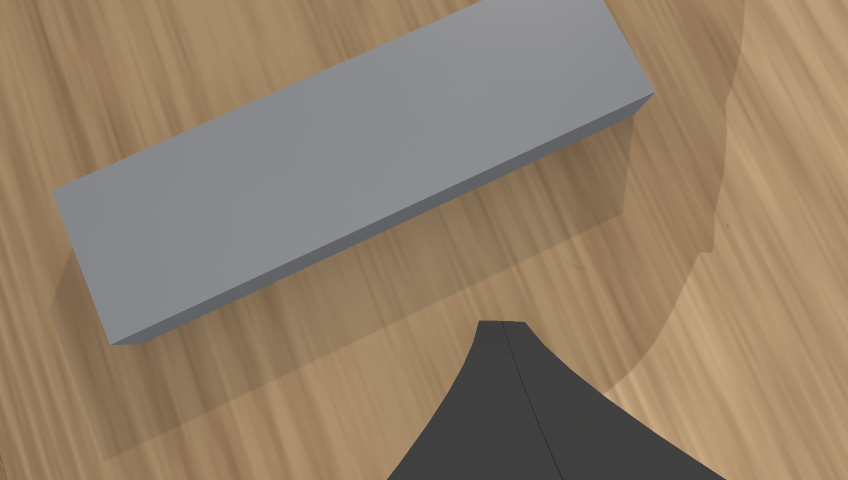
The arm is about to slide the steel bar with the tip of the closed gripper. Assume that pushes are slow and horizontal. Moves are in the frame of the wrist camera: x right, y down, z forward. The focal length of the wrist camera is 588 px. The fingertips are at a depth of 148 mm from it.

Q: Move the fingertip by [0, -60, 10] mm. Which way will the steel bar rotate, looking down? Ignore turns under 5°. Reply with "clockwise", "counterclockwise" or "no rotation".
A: counterclockwise

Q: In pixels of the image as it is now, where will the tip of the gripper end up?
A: [494, 99]

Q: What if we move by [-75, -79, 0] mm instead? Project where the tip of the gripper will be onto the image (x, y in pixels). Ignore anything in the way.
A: [202, 13]

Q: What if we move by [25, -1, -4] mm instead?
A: [606, 324]
